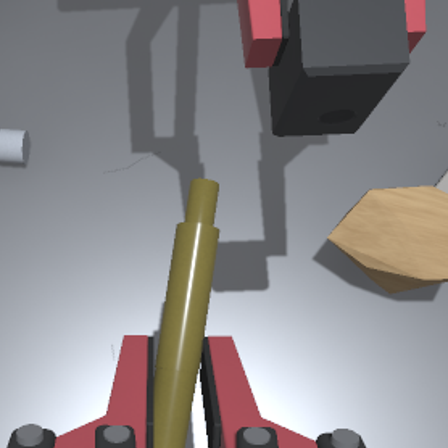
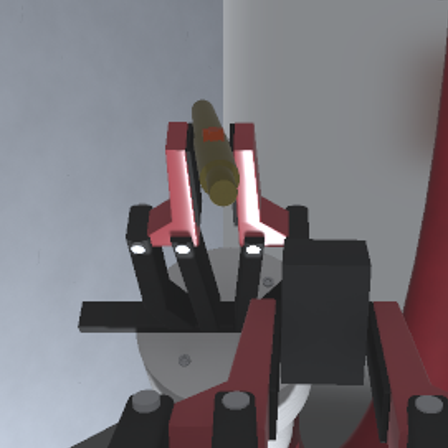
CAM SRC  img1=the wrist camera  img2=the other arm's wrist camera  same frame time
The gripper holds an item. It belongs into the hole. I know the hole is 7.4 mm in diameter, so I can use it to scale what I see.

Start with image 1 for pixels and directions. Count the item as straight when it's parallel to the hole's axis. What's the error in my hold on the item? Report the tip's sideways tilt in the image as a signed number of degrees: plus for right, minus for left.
11°

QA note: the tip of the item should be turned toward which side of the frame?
Left

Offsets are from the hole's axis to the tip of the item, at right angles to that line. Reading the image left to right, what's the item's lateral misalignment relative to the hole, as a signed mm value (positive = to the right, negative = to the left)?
-30 mm

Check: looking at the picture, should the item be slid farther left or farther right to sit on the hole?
Farther right

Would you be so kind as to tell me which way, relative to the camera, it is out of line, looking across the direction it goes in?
Away from the camera

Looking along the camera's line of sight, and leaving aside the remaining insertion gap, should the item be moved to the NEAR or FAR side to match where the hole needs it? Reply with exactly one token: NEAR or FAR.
NEAR

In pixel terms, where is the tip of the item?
(204, 183)

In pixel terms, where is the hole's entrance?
(337, 117)

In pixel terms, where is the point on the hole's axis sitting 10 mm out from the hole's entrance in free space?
(340, 163)

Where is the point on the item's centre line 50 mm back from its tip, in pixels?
(173, 392)

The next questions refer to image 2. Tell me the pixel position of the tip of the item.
(223, 193)

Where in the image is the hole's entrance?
(331, 276)

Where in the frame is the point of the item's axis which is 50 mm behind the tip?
(209, 138)

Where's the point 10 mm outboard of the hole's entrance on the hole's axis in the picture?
(330, 260)

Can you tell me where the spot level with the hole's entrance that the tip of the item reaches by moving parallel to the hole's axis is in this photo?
(220, 202)

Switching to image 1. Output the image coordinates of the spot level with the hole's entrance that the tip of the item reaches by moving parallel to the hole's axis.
(203, 155)

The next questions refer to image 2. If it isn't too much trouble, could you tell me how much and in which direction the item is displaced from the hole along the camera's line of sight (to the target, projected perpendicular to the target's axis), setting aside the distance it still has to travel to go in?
16 mm toward the camera
